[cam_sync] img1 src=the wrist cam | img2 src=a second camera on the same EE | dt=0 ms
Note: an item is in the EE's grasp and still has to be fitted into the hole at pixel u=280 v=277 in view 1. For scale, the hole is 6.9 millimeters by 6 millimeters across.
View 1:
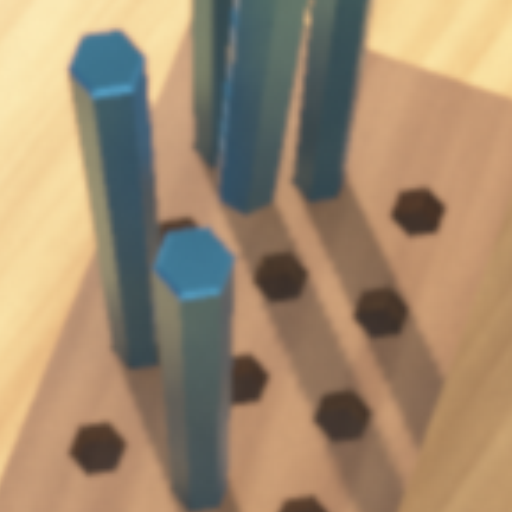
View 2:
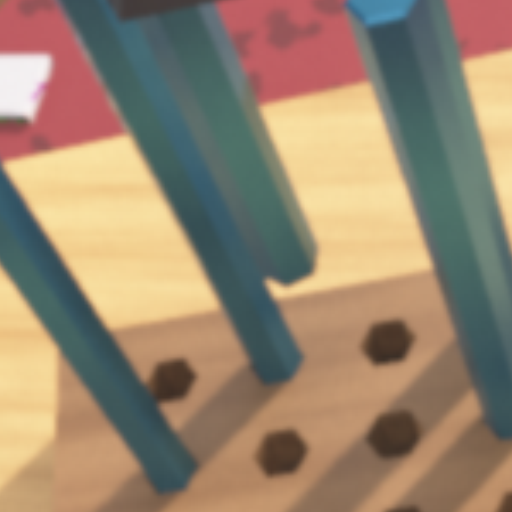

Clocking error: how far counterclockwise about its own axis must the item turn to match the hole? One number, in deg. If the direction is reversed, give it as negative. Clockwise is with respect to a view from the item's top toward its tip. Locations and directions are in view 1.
-20
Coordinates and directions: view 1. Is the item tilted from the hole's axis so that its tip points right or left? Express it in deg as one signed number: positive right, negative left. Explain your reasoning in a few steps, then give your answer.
Tip at (245, 188)
30 mm back along its center line: (265, 44)
If it were straight, that would be at (252, 44)
The difference has a component of 13.1 px right
At about 12.0 px/mm, that's 13.1 / 12.0 = 1.1 mm
Its top leans asin(1.1 / 30) = 2° that way, so its tip points left
=> -2
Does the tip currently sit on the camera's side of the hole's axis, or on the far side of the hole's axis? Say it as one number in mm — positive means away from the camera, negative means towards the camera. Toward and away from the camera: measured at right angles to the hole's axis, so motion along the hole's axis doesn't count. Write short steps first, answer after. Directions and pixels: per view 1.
View 1: tip at (245, 188), hole at (280, 277)
View 2: tip at (291, 263), hole at (394, 434)
Let g be the gap along the axis, d the offset away from view 1's camera, and s the offset to the right in view 1
s ≈ -4.4 mm
In view 1 it looks 8.4 mm out along the axis: 0.35 g + 0.94 d + 0.03 s = 8.4
In view 2 it looks 19.8 mm out along the axis: 0.51 g - 0.86 s = 19.8
Solving: g = 31.4 mm, d = -2.6 mm
=> -2.6
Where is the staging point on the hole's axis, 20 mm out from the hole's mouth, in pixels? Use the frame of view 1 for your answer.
(287, 209)
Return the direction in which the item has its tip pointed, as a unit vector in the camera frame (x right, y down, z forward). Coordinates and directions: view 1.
[-0.05, 0.24, 0.97]
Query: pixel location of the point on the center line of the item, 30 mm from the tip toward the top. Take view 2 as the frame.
(208, 81)
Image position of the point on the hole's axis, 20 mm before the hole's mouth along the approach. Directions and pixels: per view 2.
(355, 343)
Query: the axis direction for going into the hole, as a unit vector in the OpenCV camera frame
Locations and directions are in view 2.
[0.34, 0.44, 0.83]
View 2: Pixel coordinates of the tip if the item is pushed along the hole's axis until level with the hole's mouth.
(359, 413)
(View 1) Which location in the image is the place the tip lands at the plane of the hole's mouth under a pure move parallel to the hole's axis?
(241, 296)
